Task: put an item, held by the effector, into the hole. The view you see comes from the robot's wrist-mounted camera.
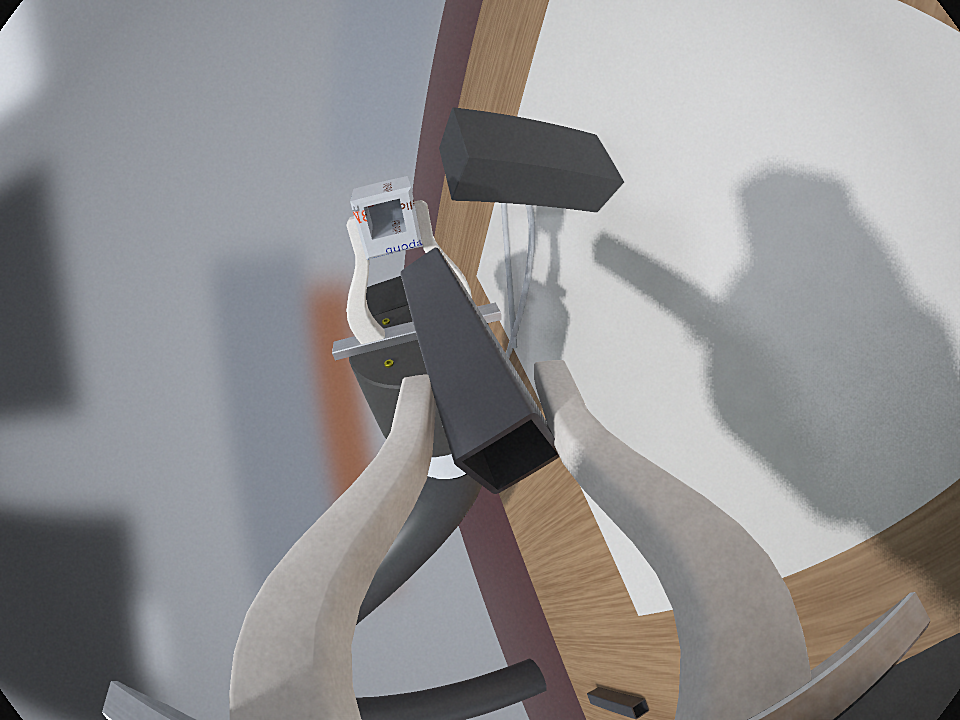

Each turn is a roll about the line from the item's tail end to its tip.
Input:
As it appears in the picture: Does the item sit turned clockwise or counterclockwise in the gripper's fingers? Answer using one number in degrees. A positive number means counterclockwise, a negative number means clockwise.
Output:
+24
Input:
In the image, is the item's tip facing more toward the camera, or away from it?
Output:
Away
